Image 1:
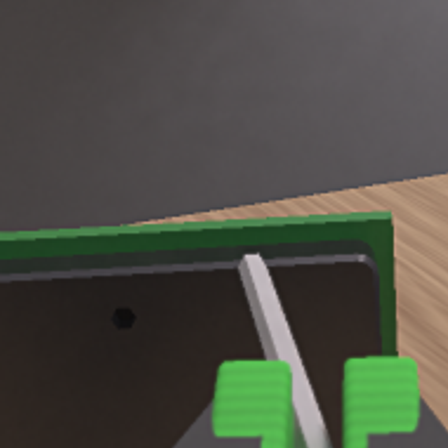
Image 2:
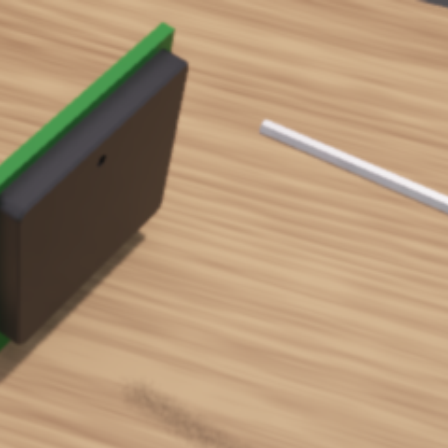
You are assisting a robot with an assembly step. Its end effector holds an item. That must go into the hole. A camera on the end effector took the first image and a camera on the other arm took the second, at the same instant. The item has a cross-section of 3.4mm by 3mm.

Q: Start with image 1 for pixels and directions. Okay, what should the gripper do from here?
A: Tilt the item's back end 4° to the left and 5° further from the camera, pivoting on its leading end. Shift the item 16 mm to the left and 19 mm further from the camera. Then slide it straight in.
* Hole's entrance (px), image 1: (123, 318)
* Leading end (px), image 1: (251, 265)
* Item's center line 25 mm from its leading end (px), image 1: (269, 318)
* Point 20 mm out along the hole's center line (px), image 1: (114, 370)
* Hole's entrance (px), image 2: (101, 160)
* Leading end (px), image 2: (262, 126)
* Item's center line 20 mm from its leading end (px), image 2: (341, 161)
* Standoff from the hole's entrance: 31 mm
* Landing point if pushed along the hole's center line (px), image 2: (155, 65)
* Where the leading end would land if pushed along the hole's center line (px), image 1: (250, 198)
